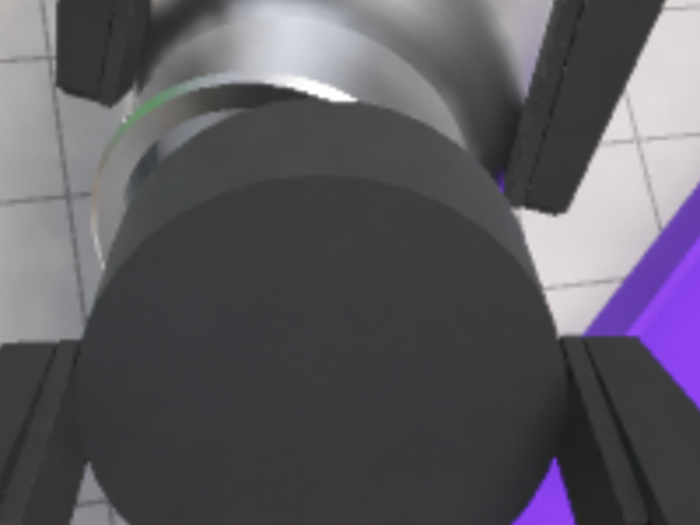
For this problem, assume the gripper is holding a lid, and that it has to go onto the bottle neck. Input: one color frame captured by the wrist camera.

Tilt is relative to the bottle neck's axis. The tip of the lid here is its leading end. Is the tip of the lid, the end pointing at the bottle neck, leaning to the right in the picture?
No

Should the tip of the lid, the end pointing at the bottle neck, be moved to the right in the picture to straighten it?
Yes

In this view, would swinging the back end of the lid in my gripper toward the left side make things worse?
No

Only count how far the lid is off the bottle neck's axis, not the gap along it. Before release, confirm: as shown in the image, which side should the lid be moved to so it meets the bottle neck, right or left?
Left

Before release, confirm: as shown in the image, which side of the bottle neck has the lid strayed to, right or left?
Right

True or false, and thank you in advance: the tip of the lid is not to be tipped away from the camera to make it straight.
True
